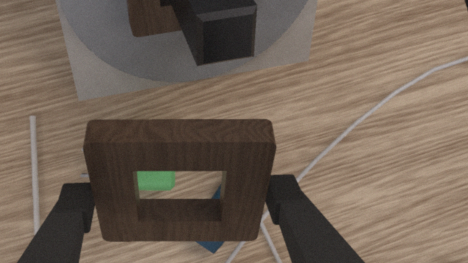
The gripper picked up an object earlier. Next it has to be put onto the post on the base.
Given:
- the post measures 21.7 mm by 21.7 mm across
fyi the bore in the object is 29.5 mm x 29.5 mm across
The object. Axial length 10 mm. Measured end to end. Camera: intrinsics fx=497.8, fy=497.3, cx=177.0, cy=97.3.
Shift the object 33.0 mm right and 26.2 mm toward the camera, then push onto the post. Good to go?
No. Tilt the object's tail end 13° right, pivoting on its leading end. Then make that move, and push it straight on.
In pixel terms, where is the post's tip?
(227, 39)
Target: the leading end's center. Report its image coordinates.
(179, 174)
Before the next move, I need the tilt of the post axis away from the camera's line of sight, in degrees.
38°
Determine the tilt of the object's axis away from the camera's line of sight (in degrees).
54°
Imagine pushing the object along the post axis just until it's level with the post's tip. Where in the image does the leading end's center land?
(164, 122)
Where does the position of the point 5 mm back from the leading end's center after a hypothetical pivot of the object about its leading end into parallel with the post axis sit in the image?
(182, 185)
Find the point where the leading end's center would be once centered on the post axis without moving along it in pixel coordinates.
(253, 86)
